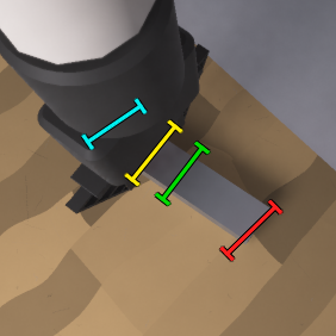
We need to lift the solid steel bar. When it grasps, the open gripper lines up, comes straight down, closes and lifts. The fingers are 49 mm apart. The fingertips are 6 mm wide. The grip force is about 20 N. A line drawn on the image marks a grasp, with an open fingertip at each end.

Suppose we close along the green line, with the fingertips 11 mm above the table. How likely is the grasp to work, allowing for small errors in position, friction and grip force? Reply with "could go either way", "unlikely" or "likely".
likely
